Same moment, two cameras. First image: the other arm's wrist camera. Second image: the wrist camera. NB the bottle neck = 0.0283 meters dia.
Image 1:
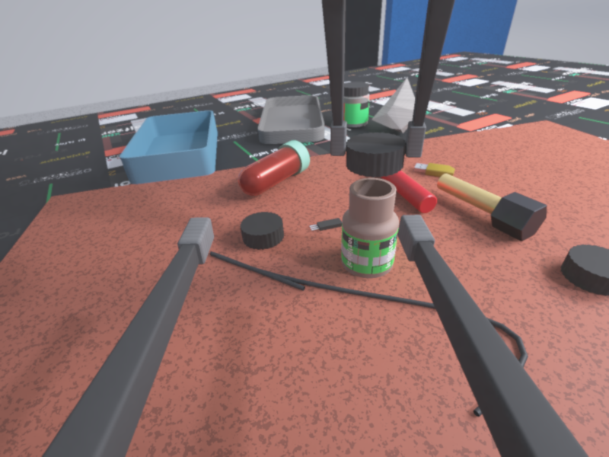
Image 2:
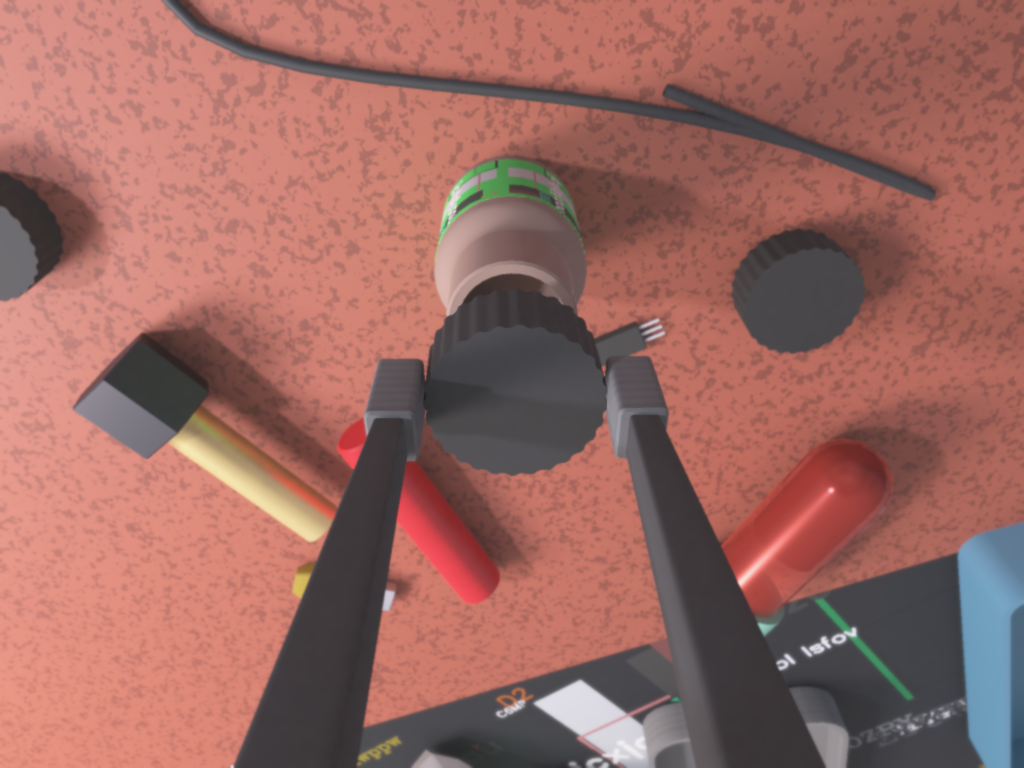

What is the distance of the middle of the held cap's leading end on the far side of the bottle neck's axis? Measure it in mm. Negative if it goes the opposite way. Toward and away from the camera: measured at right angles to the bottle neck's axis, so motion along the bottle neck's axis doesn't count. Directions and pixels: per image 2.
1
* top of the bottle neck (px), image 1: (372, 187)
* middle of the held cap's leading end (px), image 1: (374, 164)
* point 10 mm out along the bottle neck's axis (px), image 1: (373, 172)
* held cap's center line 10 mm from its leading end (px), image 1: (375, 148)
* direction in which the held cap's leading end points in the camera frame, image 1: [0.07, 0.82, 0.57]
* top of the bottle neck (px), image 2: (512, 322)
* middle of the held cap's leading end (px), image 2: (513, 365)
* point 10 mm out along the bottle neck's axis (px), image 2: (512, 347)
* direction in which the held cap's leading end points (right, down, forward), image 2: [-0.03, -0.56, 0.83]
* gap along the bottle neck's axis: 15 mm
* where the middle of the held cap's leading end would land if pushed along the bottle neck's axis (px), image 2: (512, 328)
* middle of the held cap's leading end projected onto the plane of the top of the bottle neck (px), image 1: (372, 186)
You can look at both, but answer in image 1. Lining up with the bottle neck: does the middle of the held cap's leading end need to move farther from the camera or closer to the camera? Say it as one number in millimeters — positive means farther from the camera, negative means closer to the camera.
-1
